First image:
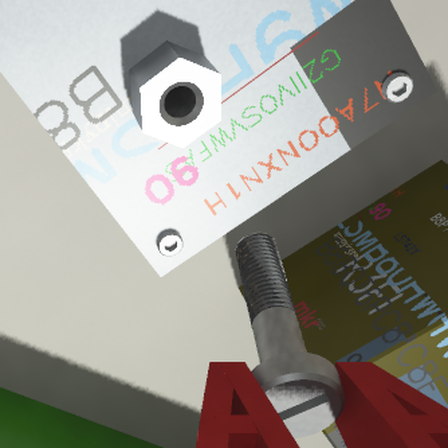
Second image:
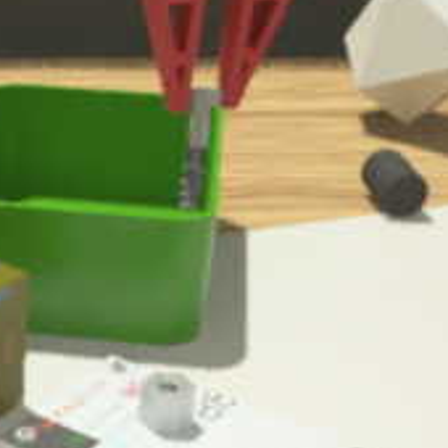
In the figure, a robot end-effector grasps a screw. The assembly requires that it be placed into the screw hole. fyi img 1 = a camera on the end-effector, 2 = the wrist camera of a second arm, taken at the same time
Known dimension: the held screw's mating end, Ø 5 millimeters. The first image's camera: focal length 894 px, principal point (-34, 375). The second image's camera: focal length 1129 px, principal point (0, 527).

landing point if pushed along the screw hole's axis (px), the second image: (167, 379)
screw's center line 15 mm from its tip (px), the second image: (196, 143)
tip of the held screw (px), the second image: (189, 205)
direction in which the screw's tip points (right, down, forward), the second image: [-0.05, 0.89, 0.45]
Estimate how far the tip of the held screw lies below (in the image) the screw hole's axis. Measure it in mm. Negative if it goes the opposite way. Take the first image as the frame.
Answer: +2.8
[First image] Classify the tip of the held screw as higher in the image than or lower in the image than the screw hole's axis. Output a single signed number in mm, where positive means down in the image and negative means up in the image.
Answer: +2.8
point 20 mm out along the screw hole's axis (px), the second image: (177, 319)
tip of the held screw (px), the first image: (255, 247)
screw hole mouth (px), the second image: (169, 384)
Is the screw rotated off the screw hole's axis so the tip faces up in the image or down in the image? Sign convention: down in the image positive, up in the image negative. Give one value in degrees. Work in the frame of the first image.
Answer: -10.6
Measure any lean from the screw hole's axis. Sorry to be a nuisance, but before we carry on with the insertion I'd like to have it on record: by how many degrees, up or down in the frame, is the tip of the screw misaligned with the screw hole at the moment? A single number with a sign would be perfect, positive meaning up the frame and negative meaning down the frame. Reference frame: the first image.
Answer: +10.6°
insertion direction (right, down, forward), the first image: [0.00, -0.55, 0.84]
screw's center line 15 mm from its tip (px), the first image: (275, 327)
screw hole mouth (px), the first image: (181, 104)
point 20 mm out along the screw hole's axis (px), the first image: (208, 143)
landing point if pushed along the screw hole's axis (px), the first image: (175, 120)
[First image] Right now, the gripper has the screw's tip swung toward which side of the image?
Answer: Right
